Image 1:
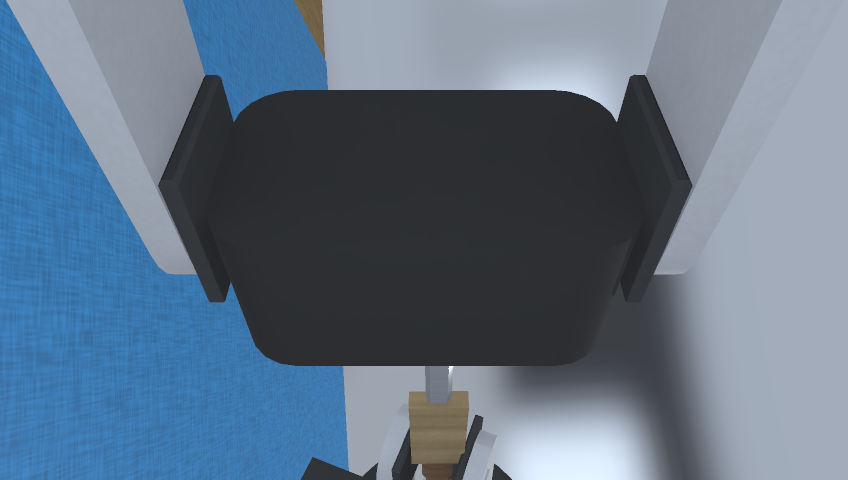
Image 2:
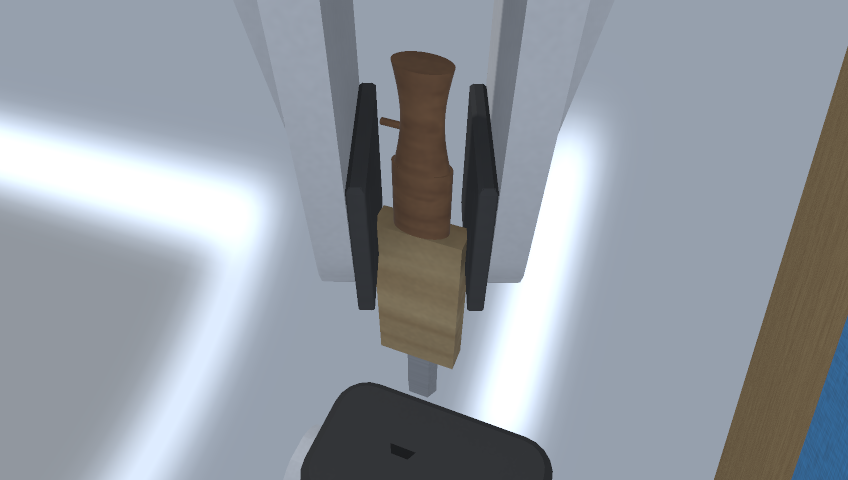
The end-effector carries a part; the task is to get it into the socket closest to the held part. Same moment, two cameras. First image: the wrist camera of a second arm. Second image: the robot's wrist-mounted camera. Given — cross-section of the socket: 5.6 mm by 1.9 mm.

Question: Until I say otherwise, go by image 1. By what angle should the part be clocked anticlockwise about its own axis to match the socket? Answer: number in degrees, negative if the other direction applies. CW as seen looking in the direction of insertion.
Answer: 0
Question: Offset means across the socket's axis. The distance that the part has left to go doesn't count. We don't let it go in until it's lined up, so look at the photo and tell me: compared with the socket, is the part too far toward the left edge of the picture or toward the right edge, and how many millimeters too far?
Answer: Toward the left edge, 3.5 mm
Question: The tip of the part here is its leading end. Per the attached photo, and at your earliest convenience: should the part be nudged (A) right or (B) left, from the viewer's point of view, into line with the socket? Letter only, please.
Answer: A
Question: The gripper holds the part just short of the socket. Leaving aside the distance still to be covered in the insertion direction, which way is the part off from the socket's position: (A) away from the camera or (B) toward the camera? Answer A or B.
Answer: A
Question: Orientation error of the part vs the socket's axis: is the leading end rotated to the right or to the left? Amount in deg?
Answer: 0°
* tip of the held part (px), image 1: (439, 364)
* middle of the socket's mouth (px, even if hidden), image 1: (465, 284)
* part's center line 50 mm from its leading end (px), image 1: (437, 472)
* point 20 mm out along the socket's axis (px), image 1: (459, 355)
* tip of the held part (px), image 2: (420, 390)
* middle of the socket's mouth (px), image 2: (401, 452)
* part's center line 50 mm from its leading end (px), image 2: (422, 165)
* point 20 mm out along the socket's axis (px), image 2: (399, 404)
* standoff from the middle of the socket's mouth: 25.0 mm
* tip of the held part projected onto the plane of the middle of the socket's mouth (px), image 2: (419, 452)
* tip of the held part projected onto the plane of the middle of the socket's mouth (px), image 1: (442, 277)
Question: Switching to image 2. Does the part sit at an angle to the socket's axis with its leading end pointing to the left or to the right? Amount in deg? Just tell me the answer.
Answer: 0°
